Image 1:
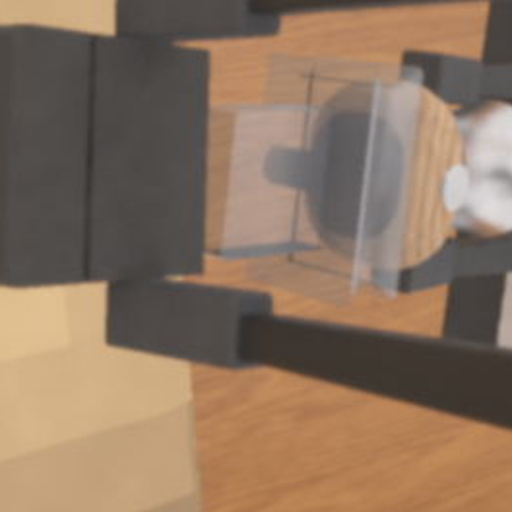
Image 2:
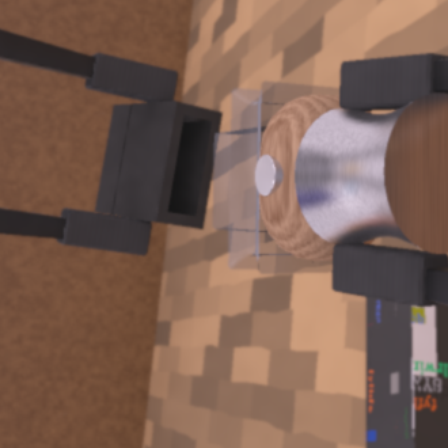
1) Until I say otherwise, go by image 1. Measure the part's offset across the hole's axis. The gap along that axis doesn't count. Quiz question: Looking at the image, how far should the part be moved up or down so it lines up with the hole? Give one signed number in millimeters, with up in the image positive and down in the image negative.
+3 mm
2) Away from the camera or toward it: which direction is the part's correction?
Toward the camera.
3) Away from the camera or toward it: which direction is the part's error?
Away from the camera.
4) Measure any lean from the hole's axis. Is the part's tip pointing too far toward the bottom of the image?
Yes
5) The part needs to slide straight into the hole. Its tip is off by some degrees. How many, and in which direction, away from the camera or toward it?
5.3 degrees, away from the camera.
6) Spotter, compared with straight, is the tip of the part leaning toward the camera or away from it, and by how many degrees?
Away from the camera, 5.3°
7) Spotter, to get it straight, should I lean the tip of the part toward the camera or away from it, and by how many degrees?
Toward the camera, 5.3°
